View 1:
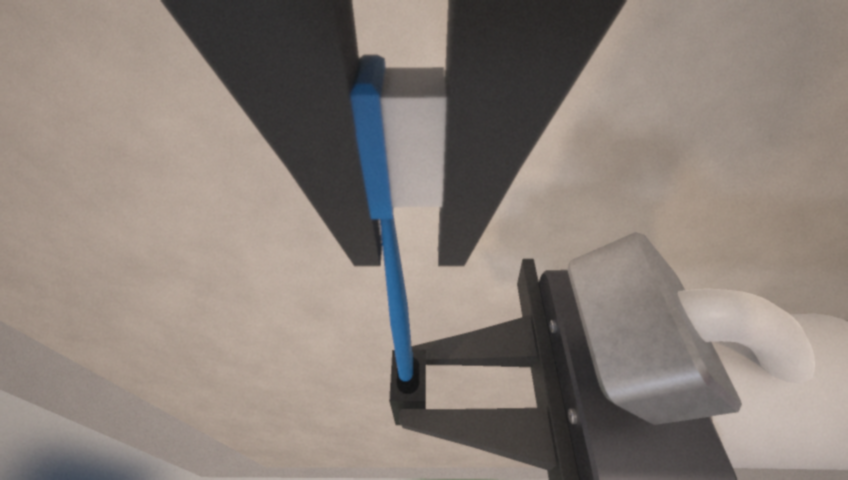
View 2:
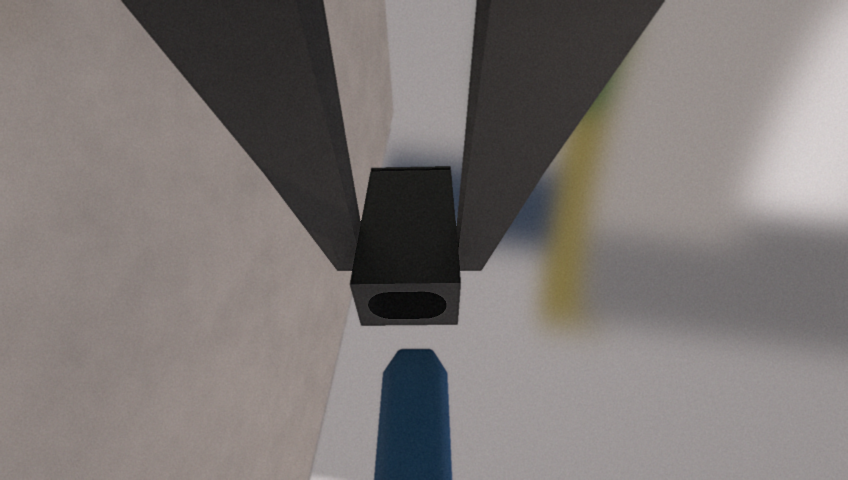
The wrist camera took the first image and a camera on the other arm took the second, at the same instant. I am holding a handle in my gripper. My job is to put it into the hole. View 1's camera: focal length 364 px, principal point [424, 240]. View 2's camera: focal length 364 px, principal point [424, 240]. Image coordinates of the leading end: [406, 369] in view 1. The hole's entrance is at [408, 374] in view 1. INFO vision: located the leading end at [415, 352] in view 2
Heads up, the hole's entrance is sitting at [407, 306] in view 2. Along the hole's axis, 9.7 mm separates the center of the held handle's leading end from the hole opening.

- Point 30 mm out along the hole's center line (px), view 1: [405, 342]
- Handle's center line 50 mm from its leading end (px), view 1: [397, 303]
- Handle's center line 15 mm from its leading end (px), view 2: [413, 445]
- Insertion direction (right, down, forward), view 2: [0.00, -0.71, 0.70]
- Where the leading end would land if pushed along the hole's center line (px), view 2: [416, 306]
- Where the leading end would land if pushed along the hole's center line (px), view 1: [407, 378]
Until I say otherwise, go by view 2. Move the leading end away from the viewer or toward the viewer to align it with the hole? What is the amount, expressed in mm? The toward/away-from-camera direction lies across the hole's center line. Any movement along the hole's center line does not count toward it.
0 mm
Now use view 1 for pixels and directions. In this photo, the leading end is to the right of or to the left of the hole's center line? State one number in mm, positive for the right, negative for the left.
-1
